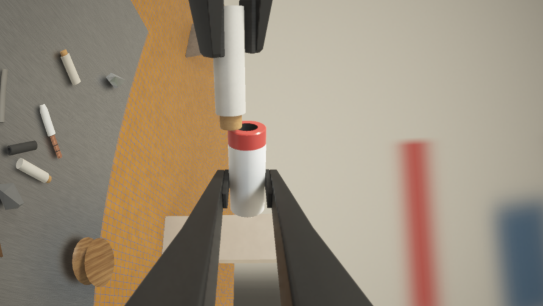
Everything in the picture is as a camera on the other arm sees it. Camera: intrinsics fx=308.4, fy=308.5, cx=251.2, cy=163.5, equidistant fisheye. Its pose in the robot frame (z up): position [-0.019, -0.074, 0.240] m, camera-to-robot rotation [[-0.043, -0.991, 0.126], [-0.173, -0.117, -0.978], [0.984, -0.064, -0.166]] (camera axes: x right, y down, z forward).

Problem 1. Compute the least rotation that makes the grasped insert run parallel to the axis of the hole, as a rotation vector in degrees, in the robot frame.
[0, -1, 3]
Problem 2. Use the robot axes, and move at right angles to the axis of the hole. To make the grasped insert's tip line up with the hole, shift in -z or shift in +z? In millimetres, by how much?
+z, 5.5 mm
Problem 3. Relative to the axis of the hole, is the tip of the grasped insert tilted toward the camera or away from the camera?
Toward
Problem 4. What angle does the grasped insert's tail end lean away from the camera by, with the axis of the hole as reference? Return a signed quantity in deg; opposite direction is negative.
4
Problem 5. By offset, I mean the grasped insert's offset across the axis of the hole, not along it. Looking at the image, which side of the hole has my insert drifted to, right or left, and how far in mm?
Left, 6.5 mm
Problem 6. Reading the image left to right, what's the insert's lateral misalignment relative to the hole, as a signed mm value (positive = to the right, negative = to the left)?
-6.5 mm
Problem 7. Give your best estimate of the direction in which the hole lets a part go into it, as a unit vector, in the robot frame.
[-0.81, -0.57, -0.14]
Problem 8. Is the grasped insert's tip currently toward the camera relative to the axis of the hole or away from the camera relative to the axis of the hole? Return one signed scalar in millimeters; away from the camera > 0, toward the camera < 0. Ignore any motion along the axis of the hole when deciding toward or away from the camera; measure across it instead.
-5.6
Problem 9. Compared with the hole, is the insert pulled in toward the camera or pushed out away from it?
Pulled in
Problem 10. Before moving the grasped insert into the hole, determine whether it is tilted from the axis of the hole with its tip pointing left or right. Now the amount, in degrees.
Right, 1°
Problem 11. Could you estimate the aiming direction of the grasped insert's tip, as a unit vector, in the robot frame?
[-0.85, -0.52, -0.12]
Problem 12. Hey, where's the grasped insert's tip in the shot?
(231, 127)
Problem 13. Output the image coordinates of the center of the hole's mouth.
(246, 127)
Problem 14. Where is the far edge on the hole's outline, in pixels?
(246, 123)
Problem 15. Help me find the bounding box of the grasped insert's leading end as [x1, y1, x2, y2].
[220, 124, 241, 130]
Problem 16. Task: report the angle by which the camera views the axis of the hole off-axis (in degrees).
69°
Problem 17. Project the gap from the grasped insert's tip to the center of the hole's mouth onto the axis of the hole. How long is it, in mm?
2.2 mm
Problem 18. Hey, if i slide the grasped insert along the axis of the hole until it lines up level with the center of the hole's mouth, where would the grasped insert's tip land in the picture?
(231, 132)
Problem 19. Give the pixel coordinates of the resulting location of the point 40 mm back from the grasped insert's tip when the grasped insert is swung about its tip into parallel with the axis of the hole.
(229, 26)
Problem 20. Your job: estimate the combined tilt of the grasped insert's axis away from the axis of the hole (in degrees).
4°
